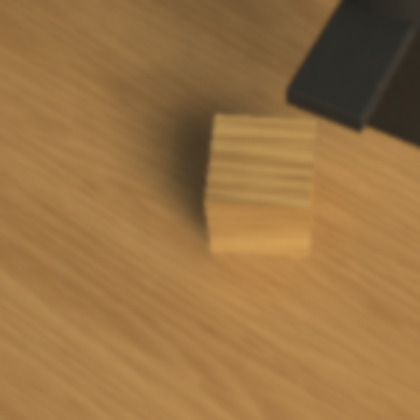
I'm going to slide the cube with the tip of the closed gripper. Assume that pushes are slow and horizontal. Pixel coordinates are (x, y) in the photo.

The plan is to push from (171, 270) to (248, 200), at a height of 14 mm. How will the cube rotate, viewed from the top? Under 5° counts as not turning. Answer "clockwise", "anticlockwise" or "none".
clockwise
